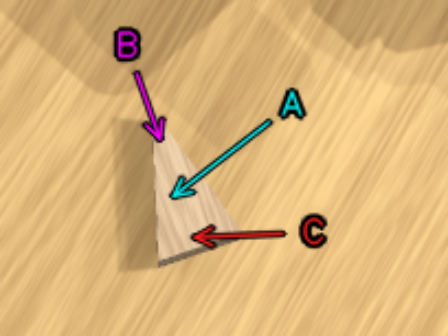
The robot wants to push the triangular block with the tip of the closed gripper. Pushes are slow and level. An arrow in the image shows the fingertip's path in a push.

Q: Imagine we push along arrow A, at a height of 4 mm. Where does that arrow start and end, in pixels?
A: From (269, 122) to (173, 195)

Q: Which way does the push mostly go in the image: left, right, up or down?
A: left

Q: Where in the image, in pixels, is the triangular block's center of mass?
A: (183, 205)

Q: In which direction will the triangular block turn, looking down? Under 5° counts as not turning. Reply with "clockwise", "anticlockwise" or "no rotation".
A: anticlockwise
